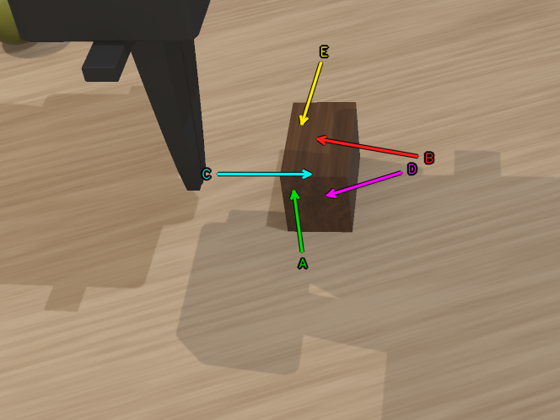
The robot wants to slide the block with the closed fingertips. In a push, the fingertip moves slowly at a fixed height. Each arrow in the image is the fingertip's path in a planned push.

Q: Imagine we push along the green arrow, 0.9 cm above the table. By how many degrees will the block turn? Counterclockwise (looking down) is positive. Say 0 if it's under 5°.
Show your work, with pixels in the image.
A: The push goes from [302, 251] to [293, 191].
In the image, it goes mostly up.
The center of mass is at [322, 166]. Projected to the push's height, it's at [323, 177].
The push's line passes left of the center of mass.
Pushing up, left of the center of mass, turns it clockwise.
Answer: -23
